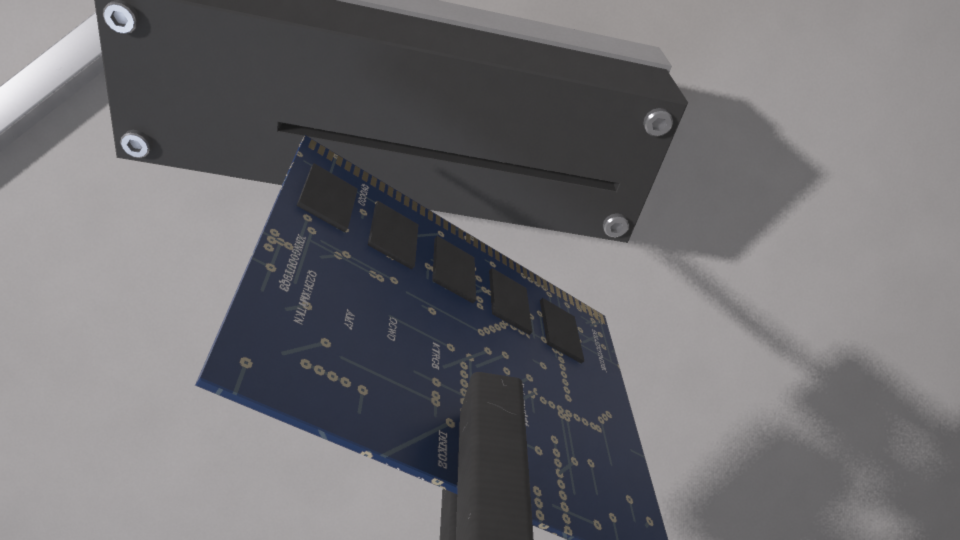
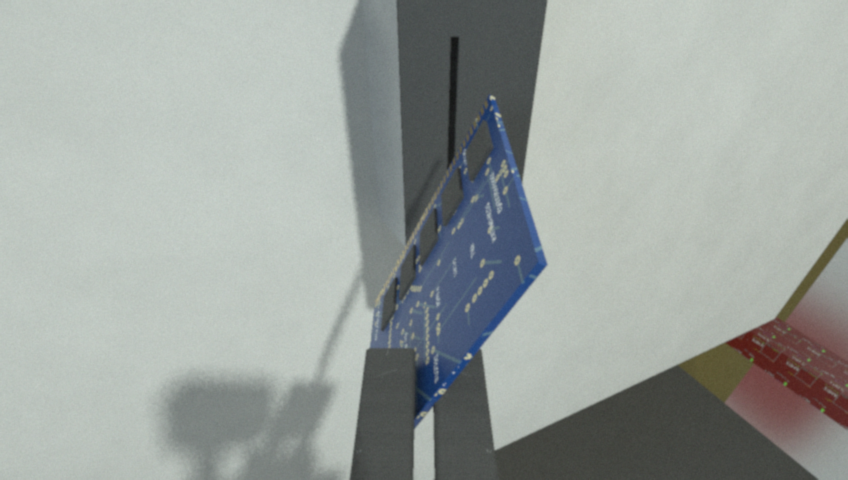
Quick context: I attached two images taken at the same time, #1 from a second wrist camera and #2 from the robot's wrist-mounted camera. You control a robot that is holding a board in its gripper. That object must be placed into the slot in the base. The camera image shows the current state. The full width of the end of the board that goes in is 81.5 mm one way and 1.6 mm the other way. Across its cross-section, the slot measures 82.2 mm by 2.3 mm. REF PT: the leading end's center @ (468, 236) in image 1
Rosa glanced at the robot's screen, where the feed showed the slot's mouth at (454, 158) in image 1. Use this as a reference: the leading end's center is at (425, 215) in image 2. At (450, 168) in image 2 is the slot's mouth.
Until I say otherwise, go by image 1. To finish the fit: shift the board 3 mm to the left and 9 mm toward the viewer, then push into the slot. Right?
Not yet. Turn the board 25° anticlockwise, as seen from its back end. Then make that move, and slide it straight in.

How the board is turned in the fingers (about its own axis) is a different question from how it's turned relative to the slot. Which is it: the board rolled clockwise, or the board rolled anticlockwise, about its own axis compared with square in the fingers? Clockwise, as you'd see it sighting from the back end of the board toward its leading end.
clockwise
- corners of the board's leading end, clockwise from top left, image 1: (313, 139), (599, 311), (594, 315), (309, 145)
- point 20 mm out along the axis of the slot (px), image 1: (453, 203)
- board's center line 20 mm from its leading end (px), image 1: (470, 293)
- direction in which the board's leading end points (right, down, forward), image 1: [-0.03, -0.59, 0.81]
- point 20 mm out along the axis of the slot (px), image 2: (451, 201)
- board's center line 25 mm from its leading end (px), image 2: (425, 269)
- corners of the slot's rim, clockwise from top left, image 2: (450, 41), (458, 41), (450, 261), (444, 261)
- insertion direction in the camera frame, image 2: [0.03, -0.61, 0.80]
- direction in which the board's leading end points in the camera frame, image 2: [0.00, -0.61, 0.79]
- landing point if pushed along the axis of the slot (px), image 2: (426, 181)
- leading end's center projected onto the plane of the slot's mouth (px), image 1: (468, 189)
